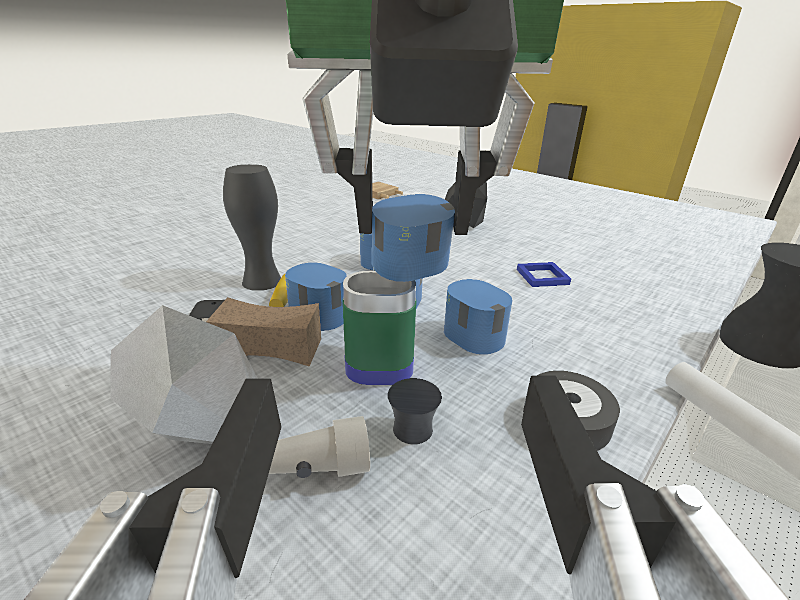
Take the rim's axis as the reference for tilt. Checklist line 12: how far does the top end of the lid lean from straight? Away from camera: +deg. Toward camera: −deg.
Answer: -8.4°
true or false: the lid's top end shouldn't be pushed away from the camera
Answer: false
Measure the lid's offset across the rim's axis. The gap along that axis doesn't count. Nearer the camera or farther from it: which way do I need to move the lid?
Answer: Nearer the camera.
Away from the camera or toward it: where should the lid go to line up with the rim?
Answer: Toward it
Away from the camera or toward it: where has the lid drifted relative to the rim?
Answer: Away from it
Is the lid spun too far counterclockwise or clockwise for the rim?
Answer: Counterclockwise
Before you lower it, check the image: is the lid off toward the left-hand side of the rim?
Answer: No
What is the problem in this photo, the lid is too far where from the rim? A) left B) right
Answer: B
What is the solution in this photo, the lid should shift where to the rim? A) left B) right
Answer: A
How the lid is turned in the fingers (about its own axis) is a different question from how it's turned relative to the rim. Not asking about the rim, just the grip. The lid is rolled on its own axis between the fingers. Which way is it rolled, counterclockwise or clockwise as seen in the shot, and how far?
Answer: Counterclockwise, 25.2°
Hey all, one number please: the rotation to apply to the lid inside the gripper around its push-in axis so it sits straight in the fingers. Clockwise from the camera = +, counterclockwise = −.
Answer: 25.2°
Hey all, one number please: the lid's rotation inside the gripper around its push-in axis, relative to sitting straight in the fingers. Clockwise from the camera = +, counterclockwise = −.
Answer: -25.2°
